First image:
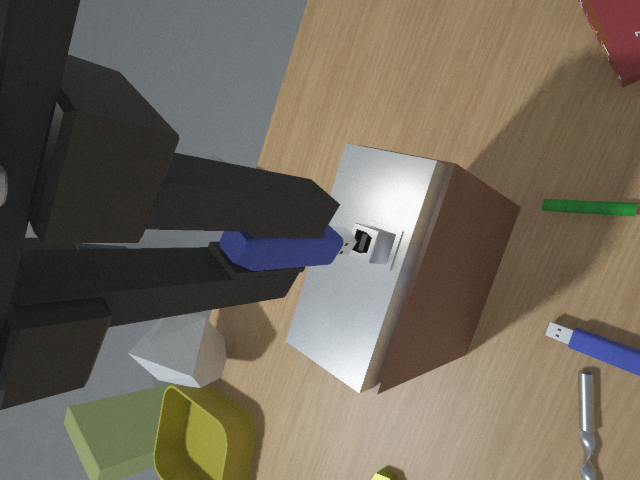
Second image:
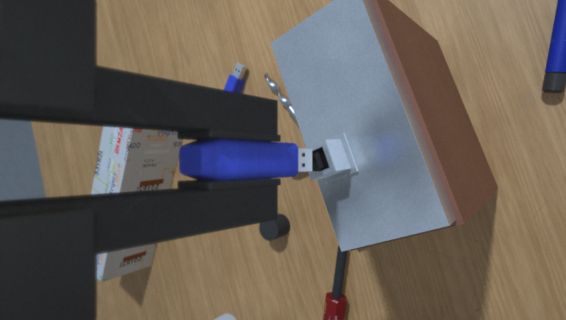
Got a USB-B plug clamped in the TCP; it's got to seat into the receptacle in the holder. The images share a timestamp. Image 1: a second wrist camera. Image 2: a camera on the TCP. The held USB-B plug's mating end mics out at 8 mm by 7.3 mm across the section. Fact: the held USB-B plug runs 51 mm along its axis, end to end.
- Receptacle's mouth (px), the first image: (361, 242)
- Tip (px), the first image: (346, 242)
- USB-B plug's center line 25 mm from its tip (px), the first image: (300, 242)
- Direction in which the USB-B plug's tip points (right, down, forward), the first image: [0.62, 0.00, 0.78]
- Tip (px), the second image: (304, 160)
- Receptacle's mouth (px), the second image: (317, 160)
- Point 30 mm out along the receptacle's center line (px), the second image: (270, 166)
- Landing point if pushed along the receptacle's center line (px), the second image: (317, 158)
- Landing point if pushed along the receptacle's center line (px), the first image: (360, 244)

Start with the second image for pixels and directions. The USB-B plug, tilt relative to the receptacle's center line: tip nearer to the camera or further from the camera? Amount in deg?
3° nearer

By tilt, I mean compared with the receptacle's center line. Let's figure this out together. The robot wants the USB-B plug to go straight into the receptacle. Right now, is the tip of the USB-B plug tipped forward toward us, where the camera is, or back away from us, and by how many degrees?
Forward toward us, 3 degrees.

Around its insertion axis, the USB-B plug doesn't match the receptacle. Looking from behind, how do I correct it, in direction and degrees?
Counter-clockwise by 20°

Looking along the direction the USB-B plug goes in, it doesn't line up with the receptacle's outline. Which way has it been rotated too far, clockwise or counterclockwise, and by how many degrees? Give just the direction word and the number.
clockwise 20

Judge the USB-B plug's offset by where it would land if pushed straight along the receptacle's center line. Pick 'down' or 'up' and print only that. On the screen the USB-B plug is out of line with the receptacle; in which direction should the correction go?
down

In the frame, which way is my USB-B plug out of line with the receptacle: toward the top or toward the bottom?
top

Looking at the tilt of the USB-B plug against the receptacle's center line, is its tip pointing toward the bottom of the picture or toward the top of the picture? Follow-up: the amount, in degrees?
4° down

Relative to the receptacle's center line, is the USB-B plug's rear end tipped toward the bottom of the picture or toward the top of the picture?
Up
